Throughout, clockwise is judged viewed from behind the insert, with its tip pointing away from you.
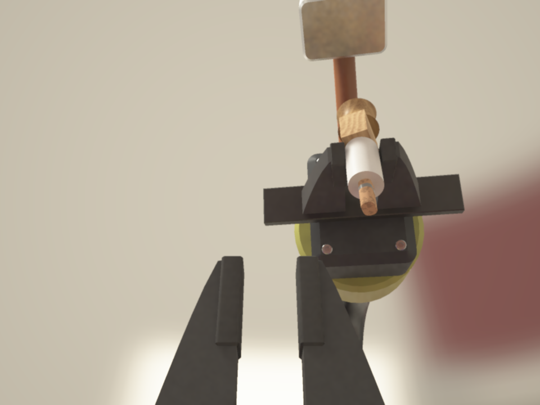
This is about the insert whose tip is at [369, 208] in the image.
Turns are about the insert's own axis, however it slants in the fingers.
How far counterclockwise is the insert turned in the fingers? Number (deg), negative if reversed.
-16.7
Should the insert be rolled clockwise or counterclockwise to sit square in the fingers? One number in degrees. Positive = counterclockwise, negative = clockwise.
16.7
